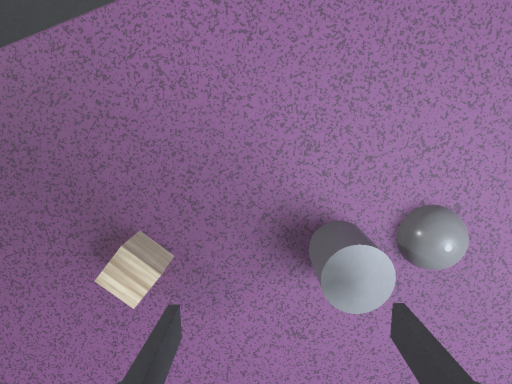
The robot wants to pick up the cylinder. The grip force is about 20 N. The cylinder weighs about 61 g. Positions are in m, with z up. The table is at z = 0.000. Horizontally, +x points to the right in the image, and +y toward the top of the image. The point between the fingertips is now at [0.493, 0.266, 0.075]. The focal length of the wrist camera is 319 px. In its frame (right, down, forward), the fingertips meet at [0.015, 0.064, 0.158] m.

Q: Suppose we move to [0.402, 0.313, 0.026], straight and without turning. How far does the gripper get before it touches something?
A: All the way

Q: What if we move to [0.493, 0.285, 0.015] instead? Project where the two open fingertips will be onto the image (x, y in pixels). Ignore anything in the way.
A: [201, 243] and [357, 242]

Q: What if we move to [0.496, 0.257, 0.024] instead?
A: [205, 288] and [363, 287]

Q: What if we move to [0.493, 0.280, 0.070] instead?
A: [182, 289] and [389, 288]

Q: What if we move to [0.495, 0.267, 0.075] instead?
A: [186, 320] and [397, 319]

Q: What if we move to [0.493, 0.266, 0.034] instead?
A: [197, 282] and [364, 281]

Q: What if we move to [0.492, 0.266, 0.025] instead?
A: [199, 275] and [359, 274]

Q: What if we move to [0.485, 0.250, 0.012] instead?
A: [193, 289] and [342, 288]
